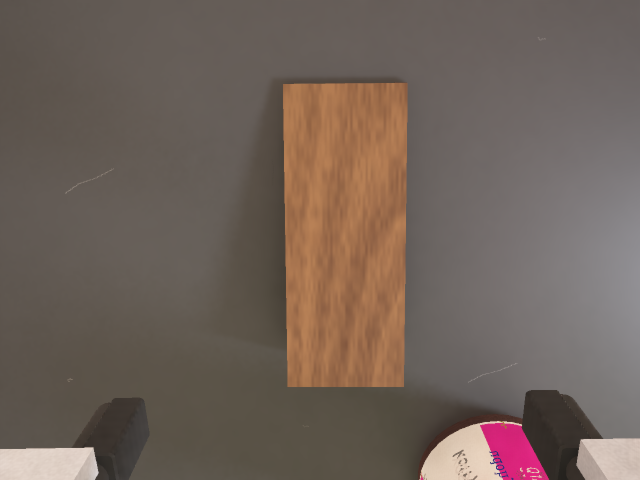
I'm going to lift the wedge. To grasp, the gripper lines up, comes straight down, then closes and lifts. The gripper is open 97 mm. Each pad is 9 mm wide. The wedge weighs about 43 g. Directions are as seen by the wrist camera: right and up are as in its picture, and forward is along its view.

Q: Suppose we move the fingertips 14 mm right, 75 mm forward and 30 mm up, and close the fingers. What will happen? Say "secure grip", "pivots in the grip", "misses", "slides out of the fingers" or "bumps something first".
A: secure grip

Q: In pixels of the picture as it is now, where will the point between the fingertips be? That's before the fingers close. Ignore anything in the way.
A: (364, 276)
